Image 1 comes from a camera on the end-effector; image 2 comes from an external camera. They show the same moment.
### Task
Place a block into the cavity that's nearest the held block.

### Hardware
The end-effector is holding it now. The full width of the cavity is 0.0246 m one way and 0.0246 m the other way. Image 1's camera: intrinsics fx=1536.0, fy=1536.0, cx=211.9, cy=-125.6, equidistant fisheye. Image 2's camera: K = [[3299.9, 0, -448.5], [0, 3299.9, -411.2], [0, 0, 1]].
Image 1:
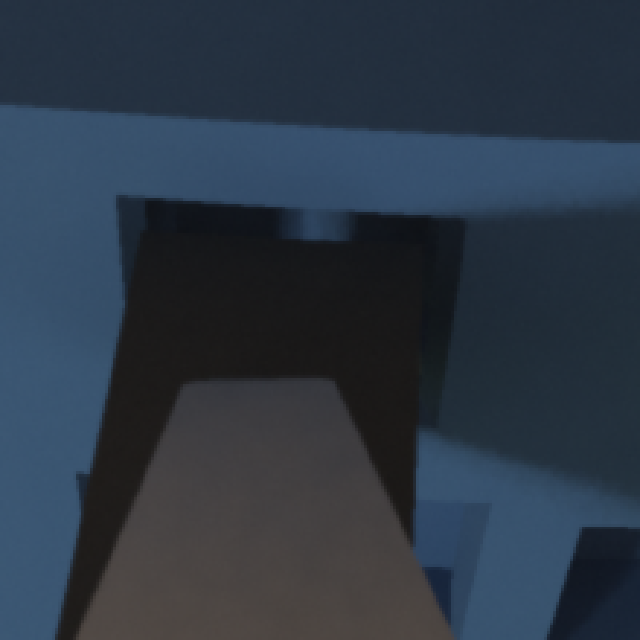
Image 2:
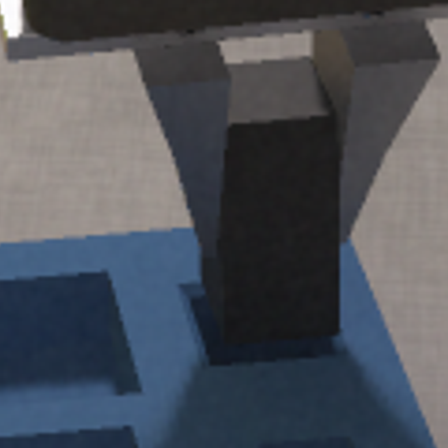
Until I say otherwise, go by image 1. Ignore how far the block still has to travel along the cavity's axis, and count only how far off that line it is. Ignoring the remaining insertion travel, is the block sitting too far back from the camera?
No.
